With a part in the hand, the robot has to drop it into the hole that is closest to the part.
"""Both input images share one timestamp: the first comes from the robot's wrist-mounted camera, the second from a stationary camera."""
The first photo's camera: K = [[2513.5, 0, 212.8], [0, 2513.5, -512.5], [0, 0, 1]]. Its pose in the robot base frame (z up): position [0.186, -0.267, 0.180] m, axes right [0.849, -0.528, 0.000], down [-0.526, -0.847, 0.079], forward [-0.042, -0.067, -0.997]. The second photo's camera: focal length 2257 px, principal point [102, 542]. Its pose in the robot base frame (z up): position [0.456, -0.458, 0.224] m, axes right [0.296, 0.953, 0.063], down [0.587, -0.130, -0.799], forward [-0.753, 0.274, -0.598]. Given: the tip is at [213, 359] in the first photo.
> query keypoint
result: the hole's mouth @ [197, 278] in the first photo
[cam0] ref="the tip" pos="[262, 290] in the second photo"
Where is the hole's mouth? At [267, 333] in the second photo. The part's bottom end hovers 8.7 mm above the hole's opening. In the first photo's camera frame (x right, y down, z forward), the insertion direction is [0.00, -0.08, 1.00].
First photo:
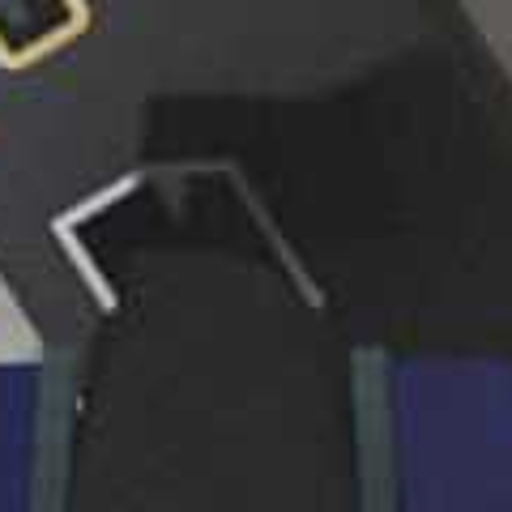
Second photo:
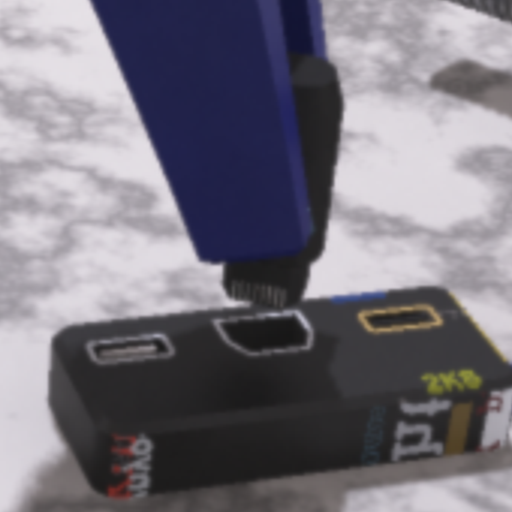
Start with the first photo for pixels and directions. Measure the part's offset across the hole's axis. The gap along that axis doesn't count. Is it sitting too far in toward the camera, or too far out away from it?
Too far out away from it
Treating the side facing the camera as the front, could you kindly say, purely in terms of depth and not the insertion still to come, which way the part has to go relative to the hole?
Toward the front
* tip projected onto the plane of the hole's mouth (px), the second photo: [257, 335]
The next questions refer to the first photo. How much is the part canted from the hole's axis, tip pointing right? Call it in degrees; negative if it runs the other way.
0
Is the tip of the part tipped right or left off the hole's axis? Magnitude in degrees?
0°
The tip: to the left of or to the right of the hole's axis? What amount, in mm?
1 mm right
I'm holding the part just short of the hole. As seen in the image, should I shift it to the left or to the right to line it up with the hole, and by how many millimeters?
To the left, 1 mm
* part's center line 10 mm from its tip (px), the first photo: [213, 434]
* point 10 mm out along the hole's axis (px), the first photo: [196, 343]
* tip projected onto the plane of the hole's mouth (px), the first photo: [213, 302]
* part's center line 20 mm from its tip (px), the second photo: [275, 185]
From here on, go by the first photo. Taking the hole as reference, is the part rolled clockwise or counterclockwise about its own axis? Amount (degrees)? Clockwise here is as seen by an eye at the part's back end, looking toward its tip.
32° clockwise
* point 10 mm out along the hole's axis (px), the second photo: [273, 283]
